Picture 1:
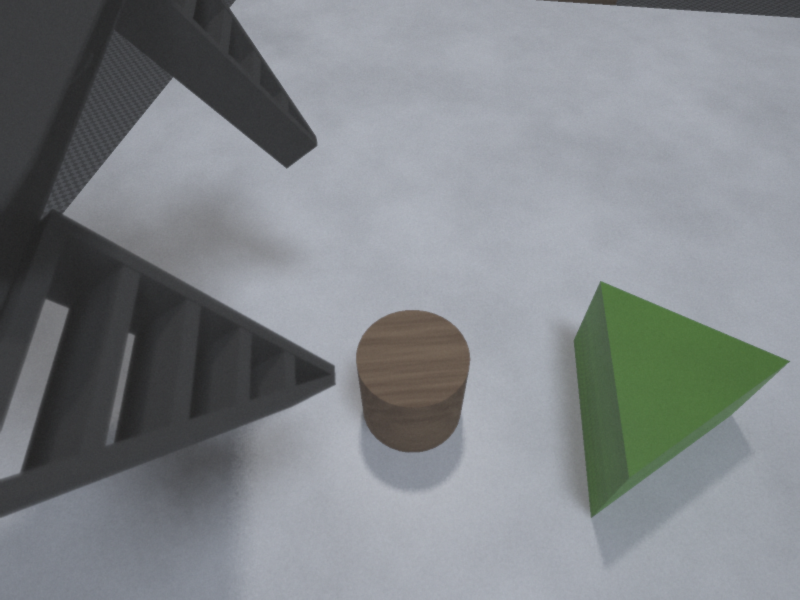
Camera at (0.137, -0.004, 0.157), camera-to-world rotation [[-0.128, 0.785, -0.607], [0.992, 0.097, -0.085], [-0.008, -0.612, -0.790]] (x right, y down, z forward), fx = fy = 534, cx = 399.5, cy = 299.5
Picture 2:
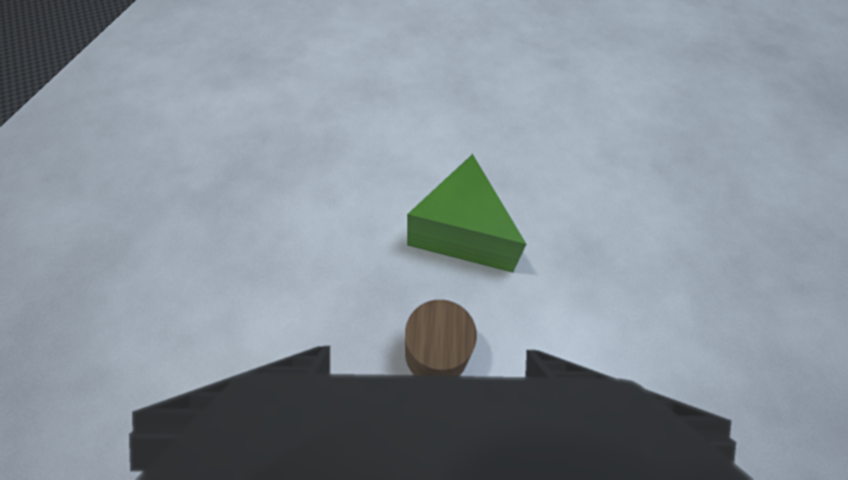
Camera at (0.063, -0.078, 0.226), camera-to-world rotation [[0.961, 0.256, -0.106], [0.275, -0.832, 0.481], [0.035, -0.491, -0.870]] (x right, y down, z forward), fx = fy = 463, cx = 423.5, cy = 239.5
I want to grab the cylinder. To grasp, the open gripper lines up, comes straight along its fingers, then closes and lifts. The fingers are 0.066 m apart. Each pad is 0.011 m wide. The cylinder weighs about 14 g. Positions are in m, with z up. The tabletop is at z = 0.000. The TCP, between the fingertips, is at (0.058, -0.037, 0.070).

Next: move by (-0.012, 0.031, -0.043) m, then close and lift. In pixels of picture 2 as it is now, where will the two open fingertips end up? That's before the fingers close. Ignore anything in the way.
(344, 312) and (489, 315)

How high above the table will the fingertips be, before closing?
0.026 m

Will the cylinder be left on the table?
No.

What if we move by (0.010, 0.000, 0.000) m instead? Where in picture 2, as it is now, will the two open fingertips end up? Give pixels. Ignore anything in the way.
(359, 370) and (555, 373)

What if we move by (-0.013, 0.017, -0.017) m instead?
(322, 320) and (491, 324)
